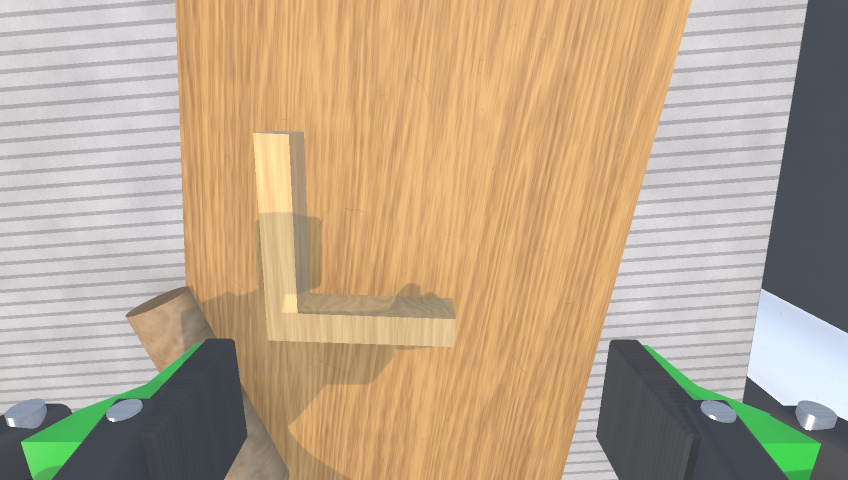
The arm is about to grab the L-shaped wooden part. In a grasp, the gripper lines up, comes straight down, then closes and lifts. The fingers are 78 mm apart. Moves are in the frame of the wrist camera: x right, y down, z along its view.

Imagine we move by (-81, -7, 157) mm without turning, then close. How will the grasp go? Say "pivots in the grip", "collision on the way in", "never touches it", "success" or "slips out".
success

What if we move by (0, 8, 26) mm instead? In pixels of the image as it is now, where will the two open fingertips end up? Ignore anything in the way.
(281, 384) and (563, 384)

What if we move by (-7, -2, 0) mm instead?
(208, 381) and (568, 382)
